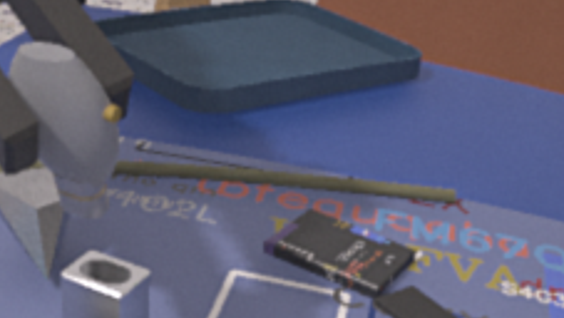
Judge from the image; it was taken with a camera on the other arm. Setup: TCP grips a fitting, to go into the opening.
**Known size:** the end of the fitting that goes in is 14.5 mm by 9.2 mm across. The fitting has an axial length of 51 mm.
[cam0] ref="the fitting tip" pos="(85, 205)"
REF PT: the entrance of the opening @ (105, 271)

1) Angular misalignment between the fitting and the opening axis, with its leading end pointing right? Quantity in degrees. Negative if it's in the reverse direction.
10
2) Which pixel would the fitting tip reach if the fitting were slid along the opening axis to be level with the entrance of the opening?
(86, 260)
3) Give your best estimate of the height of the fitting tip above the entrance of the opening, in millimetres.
18.0
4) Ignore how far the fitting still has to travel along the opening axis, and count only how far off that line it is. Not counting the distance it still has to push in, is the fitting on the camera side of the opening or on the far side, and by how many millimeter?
On the far side, 5.9 mm.
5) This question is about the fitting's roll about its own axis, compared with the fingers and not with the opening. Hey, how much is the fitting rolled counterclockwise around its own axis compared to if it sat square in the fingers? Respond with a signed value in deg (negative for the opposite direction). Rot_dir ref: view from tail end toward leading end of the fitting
26
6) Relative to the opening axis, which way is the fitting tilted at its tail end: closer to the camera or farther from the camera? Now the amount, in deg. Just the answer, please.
15° closer
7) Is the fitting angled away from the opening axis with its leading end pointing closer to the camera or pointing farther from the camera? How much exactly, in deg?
15° farther
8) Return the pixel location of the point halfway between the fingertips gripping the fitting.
(72, 130)
